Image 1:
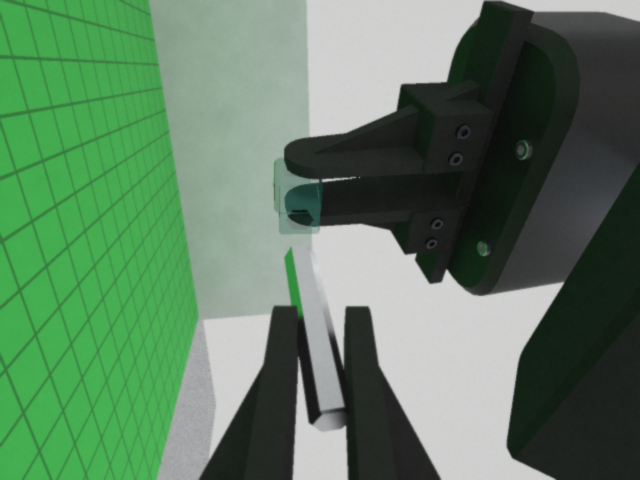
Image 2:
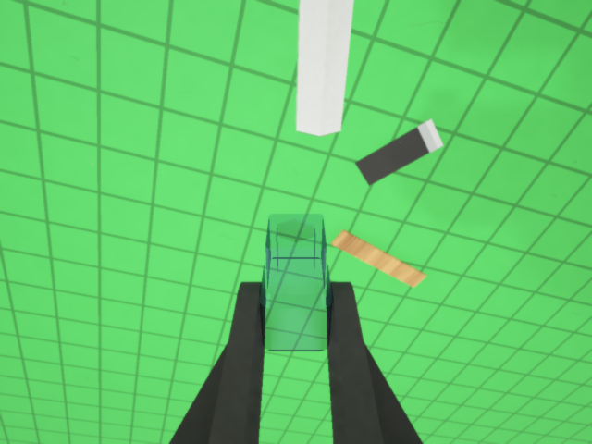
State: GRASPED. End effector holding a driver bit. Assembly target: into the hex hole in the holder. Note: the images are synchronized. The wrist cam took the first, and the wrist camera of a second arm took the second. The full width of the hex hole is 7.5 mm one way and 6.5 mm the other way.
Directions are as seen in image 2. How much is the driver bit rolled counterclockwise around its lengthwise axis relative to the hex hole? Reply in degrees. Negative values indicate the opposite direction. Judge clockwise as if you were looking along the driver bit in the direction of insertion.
+2
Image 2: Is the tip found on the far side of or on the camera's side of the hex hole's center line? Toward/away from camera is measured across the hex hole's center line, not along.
Far side
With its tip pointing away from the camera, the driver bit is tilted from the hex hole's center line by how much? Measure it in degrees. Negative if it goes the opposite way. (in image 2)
+5
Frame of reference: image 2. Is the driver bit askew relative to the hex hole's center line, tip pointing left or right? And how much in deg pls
Left, 1°
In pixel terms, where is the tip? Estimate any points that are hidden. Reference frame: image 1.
(299, 254)
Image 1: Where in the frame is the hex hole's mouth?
(299, 219)
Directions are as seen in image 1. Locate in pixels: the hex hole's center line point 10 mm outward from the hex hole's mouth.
(301, 244)
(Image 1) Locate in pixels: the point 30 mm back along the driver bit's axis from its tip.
(322, 369)
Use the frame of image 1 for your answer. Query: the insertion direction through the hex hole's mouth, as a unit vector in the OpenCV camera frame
[-0.08, -0.64, 0.76]
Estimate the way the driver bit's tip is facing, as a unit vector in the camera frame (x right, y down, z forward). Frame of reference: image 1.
[-0.17, -0.62, 0.77]
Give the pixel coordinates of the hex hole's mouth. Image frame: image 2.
(296, 229)
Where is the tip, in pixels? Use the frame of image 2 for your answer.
(317, 128)
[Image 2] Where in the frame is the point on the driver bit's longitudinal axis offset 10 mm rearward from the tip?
(321, 54)
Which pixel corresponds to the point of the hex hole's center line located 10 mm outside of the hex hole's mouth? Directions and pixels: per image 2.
(296, 175)
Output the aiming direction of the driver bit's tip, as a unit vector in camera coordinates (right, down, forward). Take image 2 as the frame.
[-0.02, 0.80, 0.60]
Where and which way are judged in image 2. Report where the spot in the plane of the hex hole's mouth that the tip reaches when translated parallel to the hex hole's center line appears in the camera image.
(314, 227)
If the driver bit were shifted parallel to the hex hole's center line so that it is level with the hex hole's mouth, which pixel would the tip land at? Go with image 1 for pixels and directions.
(297, 210)
